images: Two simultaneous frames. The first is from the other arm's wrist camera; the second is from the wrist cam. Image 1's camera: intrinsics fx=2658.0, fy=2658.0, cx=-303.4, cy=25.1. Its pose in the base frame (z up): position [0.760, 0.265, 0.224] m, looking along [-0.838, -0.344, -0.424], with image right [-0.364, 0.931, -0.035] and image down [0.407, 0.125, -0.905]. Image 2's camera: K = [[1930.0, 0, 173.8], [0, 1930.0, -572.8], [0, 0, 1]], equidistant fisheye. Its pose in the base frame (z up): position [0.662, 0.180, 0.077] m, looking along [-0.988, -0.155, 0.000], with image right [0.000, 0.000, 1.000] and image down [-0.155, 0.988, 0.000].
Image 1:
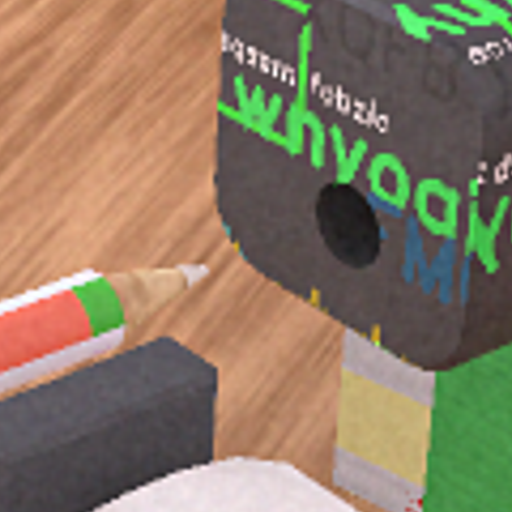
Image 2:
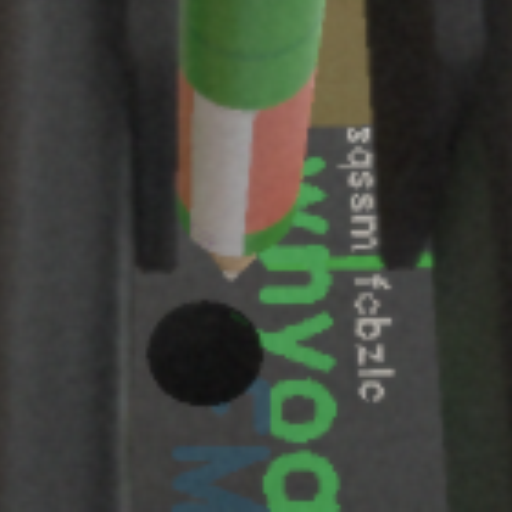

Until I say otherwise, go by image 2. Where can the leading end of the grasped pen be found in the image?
(231, 274)
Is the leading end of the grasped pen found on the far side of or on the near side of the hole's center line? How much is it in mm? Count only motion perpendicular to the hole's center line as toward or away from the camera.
near side, 0.4 mm
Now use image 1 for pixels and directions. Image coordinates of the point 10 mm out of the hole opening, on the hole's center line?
(278, 251)
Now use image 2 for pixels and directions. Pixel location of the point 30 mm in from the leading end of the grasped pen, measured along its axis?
(243, 105)
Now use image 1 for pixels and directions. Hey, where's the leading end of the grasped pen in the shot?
(206, 269)
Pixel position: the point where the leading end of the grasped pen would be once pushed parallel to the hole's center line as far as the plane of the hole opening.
(352, 213)
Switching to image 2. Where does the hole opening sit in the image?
(205, 353)
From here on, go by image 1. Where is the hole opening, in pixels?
(347, 225)
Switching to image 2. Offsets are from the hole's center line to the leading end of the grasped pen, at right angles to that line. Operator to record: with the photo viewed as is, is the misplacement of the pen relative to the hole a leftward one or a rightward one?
Rightward
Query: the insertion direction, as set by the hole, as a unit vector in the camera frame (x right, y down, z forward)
[0.00, 0.72, 0.69]
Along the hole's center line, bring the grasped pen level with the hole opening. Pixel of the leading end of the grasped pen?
(225, 358)
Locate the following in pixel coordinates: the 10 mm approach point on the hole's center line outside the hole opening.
(206, 314)
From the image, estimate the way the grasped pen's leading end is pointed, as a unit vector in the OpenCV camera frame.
[0.00, 0.72, 0.69]
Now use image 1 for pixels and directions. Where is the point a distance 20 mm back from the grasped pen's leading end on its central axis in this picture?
(54, 326)
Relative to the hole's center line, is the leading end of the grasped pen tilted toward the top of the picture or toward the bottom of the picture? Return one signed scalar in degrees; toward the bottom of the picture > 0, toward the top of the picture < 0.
0
